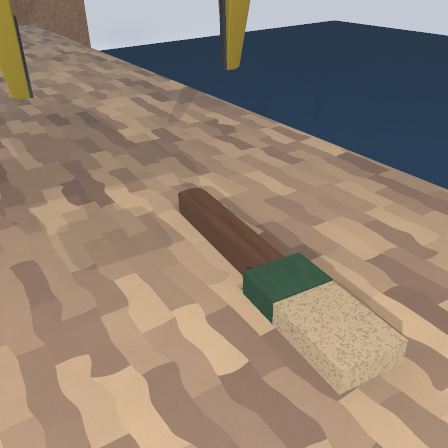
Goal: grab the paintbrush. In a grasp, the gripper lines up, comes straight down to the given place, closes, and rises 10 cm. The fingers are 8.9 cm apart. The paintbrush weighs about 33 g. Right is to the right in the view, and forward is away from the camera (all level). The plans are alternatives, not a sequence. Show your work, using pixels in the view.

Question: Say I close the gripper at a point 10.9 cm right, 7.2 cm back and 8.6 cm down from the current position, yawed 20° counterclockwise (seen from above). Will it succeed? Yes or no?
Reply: Open fingertips: [341, 397] and [440, 281]
Their height above the table: 0.9 cm
Way in: clear.
The fingers overlap it by 0.3 cm from their tips.
They meet a corner or a slope.
That's too steep for friction to hold.
Answer: No

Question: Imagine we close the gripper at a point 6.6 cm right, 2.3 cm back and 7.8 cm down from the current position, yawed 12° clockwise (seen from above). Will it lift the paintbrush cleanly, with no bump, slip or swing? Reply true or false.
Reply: Open fingertips: [193, 268] and [363, 237]
Their height above the table: 1.6 cm
Way in: clear.
Between the pads: nothing. They close 0.3 cm short of it.
Answer: false

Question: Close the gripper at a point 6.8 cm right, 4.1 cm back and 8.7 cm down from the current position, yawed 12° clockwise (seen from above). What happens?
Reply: Open fingertips: [195, 307] and [374, 271]
Their height above the table: 0.8 cm
Way in: clear.
The fingers overlap it by 0.5 cm from their tips.
Width at the pads: 3.3 cm
Once gripped, the pads press on it about 10° from head-on.
Weight: about 33 g
Center of mass: [268, 270], 1.9 cm horizontally from the middle of where it's gripped
The pads can hold that.
Answer: It's held firmly, and lifts cleanly.

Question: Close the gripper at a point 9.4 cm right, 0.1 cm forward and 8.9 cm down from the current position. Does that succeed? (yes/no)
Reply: Open fingertips: [256, 267] and [389, 223]
Their height above the table: 0.5 cm
Way in: a finger hits the paintbrush at [258, 259].
Answer: no

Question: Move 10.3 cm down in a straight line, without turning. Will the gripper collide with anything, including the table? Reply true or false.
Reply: Path of the gripper's tip: [135, 82] to [156, 269]
Height above the table: 9.4 cm to -0.8 cm
After 8.3 cm, a finger hits the paintbrush at [225, 217].
Answer: true

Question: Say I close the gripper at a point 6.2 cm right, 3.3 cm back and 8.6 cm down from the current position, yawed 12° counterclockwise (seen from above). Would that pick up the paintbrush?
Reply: Open fingertips: [198, 316] and [334, 243]
Their height above the table: 0.9 cm
Way in: clear.
The fingers overlap it by 0.4 cm from their tips.
Width at the pads: 3.3 cm
Once gripped, the pads press on it about 10° from head-on.
Weight: about 33 g
Center of mass: [268, 270], 0.8 cm horizontally from the middle of where it's gripped
The pads can hold that.
Answer: Yes.
